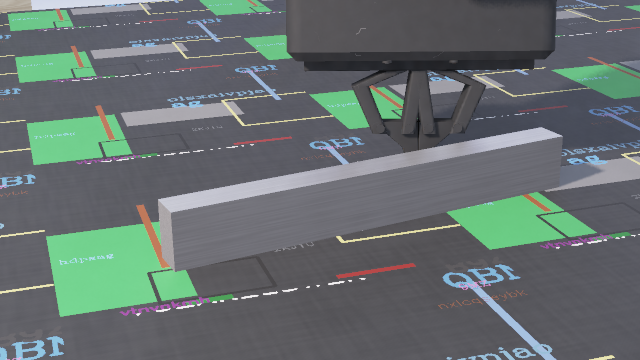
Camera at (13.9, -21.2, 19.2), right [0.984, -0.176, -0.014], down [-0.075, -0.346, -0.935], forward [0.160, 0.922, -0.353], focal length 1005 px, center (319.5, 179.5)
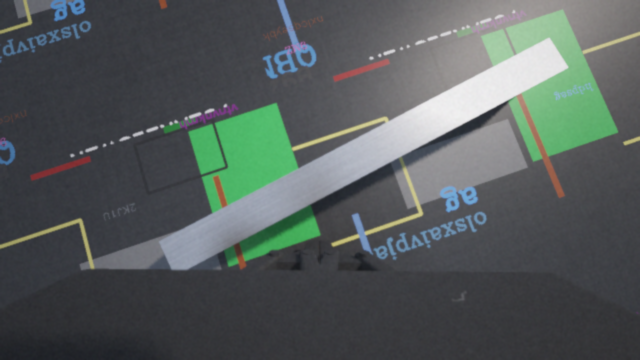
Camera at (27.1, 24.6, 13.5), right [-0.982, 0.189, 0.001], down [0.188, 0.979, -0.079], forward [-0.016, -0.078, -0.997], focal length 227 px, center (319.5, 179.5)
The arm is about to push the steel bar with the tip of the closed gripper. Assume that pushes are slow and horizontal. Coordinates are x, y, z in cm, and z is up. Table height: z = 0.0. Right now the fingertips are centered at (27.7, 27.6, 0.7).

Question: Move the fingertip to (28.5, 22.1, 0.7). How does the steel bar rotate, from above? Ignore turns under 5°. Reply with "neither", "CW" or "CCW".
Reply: CW

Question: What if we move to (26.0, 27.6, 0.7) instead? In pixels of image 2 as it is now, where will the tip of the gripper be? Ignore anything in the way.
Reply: (350, 248)

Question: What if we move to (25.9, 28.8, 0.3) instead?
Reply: (353, 267)

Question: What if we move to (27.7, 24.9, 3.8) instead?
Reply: (305, 208)
